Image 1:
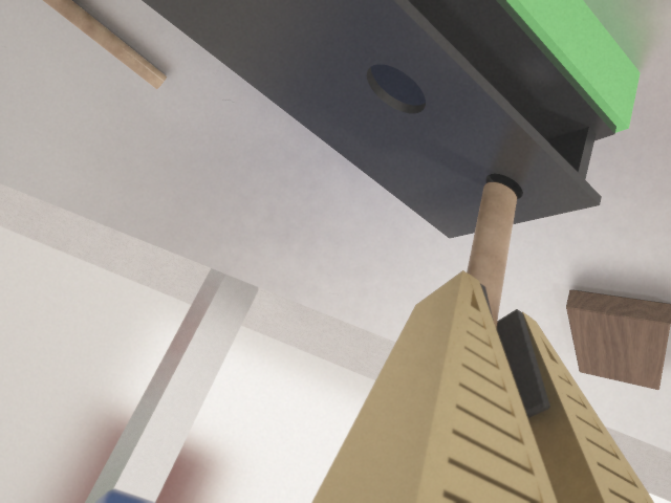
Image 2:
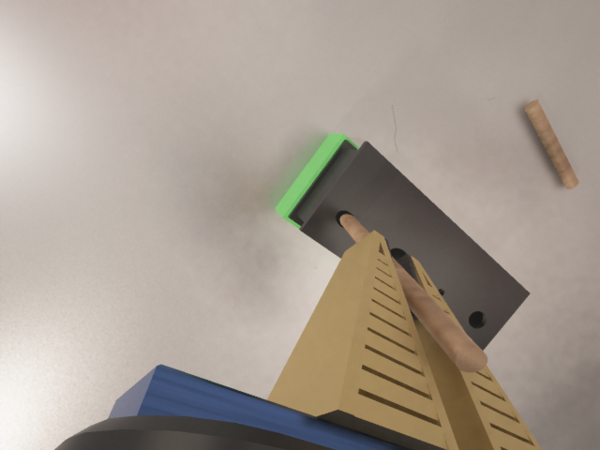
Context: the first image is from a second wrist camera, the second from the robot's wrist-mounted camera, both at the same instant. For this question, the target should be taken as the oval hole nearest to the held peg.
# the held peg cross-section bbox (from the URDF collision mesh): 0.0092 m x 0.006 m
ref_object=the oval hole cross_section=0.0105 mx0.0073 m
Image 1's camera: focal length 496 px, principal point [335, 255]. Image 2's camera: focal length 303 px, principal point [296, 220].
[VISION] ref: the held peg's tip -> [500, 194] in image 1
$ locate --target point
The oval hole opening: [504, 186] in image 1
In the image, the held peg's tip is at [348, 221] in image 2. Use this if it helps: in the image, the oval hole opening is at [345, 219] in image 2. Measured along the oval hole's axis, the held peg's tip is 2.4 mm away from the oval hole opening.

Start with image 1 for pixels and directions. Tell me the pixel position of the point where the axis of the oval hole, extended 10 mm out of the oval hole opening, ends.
[493, 221]
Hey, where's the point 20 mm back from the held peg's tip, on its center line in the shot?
[487, 265]
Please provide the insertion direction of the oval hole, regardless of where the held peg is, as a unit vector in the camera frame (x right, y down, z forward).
[0.37, -0.85, 0.37]
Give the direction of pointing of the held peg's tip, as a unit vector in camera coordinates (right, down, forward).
[0.30, -0.83, 0.48]
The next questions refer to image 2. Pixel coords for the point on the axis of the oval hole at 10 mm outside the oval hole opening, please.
[355, 226]
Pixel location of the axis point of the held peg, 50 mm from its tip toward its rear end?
[409, 290]
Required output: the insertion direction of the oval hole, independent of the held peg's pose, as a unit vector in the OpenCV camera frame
[-0.26, -0.28, 0.92]
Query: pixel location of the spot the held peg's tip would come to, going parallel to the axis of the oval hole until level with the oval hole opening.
[346, 220]
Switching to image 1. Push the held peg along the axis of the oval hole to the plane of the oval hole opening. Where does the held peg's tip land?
[502, 185]
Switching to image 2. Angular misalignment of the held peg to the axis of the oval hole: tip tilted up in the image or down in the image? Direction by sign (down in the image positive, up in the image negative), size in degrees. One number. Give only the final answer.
-6
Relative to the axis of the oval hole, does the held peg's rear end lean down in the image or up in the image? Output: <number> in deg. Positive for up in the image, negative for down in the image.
-6
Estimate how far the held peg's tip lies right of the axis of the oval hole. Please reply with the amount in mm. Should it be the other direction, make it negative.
0.4
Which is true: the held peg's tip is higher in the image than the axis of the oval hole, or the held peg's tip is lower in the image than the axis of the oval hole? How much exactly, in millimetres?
lower, 0.3 mm
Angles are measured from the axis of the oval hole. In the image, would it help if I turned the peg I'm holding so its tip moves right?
No
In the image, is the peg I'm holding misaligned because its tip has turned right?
Yes
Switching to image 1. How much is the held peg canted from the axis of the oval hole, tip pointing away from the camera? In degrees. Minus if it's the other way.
6
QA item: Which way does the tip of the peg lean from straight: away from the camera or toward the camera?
The tip leans 6° away from the camera.
